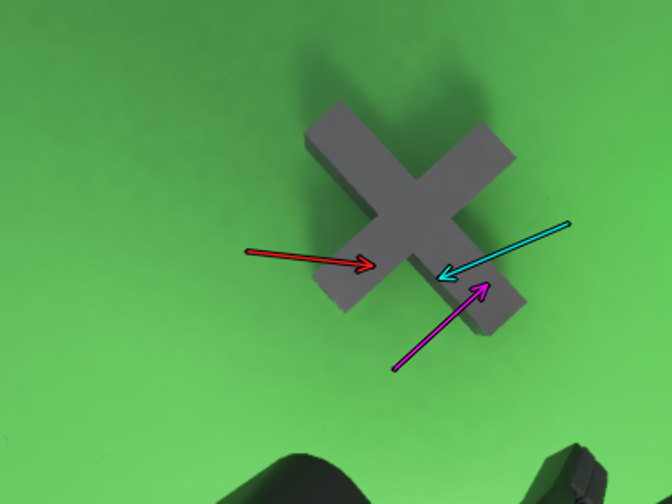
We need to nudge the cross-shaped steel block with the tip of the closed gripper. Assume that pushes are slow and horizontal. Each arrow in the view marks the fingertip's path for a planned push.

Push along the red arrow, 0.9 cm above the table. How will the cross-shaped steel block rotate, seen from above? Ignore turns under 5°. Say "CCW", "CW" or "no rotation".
CCW
